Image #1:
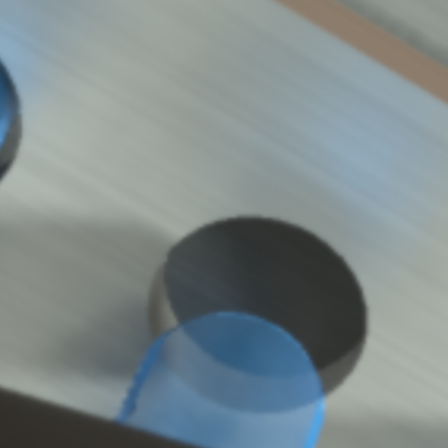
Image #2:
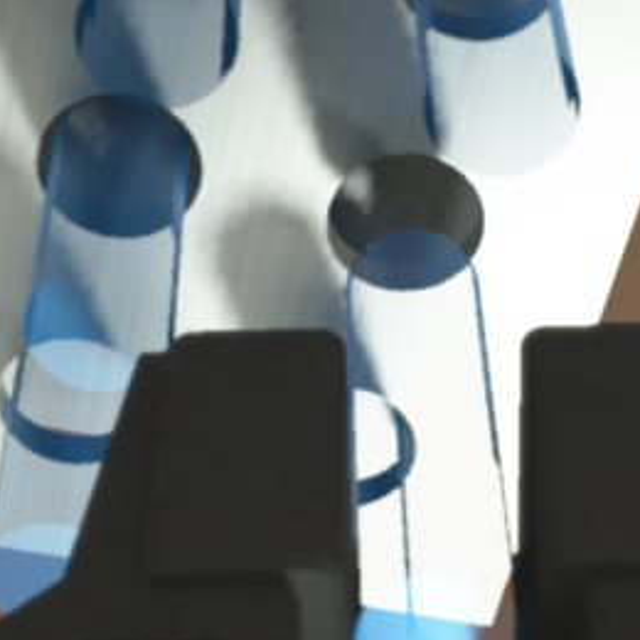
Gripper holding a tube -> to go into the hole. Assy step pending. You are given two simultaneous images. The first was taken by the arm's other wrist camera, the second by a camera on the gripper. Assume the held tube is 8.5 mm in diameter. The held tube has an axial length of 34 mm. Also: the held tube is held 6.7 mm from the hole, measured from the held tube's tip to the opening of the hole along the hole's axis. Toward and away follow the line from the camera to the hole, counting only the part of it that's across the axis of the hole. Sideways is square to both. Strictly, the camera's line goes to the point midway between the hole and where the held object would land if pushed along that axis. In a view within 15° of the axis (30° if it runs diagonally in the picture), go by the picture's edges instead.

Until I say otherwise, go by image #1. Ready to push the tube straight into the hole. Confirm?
Yes. It's lined up and straight, so slide it straight in.
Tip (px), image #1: [233, 388]
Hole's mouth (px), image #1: [257, 316]
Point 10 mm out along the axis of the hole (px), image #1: [212, 428]
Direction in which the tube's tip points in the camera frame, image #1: [0.03, -0.31, 0.95]
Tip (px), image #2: [412, 282]
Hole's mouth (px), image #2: [406, 224]
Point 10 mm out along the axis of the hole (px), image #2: [412, 308]
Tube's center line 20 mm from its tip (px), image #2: [427, 474]
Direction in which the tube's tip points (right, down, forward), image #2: [-0.07, -0.61, 0.79]
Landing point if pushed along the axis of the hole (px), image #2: [408, 227]
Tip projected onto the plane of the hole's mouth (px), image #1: [263, 315]
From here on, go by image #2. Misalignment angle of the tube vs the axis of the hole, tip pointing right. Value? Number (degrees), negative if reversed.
0
